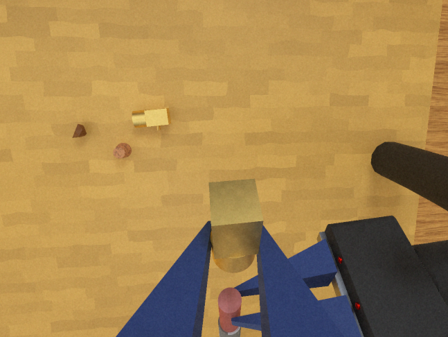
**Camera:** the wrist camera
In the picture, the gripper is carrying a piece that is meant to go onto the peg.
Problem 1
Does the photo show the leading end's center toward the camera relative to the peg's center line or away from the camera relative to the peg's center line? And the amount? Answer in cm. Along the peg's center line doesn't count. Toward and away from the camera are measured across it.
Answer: Away, 1.0 cm
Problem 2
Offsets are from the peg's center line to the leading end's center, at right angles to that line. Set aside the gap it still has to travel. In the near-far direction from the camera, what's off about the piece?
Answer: It's too far from the camera.
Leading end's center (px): (233, 251)
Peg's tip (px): (229, 299)
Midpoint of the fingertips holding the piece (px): (234, 228)
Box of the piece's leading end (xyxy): [212, 231, 255, 273]
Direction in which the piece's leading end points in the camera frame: [-0.04, 0.71, 0.71]
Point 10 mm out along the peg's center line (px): (229, 295)
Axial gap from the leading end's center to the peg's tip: 5.6 cm
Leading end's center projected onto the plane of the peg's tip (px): (233, 284)
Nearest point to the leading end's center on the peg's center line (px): (229, 268)
